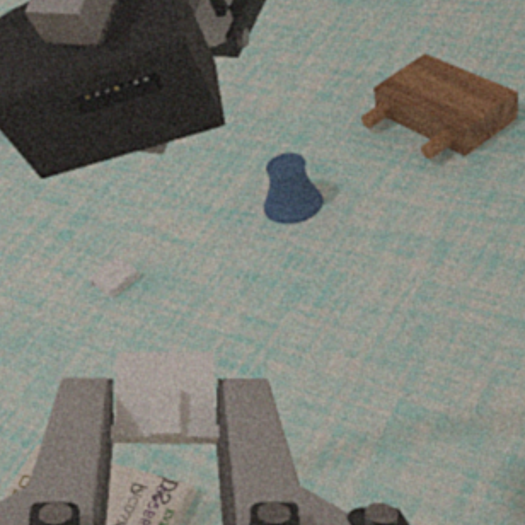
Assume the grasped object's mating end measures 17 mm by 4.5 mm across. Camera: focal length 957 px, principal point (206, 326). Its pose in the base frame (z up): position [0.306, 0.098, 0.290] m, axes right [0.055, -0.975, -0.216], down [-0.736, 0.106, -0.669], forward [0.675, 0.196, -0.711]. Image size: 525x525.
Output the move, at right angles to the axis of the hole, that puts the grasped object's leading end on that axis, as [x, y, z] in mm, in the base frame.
[-3.9, 1.1, 11.6]
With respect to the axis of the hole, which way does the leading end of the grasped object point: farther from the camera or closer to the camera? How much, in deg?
6° closer
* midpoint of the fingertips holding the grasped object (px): (165, 405)
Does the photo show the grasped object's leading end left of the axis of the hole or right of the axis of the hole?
right
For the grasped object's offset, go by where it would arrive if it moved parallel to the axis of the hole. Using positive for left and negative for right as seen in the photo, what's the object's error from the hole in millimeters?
-3.8 mm
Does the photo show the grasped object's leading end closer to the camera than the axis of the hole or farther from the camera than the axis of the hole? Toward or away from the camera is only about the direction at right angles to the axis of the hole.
farther
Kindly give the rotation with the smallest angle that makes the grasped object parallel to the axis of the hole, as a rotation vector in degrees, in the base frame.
[-3, 4, 7]
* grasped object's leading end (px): (165, 355)
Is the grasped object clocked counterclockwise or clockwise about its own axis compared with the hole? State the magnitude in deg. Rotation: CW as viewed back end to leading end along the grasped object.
20° clockwise
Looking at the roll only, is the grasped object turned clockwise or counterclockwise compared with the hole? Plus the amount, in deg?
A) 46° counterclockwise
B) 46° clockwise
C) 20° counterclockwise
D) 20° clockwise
D
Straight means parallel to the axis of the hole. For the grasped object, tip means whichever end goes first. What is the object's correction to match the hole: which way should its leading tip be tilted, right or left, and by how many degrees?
Left, 6 degrees
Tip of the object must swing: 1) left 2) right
1
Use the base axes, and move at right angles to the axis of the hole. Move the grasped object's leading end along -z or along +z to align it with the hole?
+z
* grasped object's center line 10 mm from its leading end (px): (165, 409)
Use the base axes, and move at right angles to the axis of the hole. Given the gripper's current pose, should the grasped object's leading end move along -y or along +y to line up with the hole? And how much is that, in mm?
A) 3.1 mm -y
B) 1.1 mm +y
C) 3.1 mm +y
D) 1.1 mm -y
B
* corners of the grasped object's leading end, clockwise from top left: (117, 350), (213, 351), (212, 359), (118, 359)
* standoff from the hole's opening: 50.1 mm
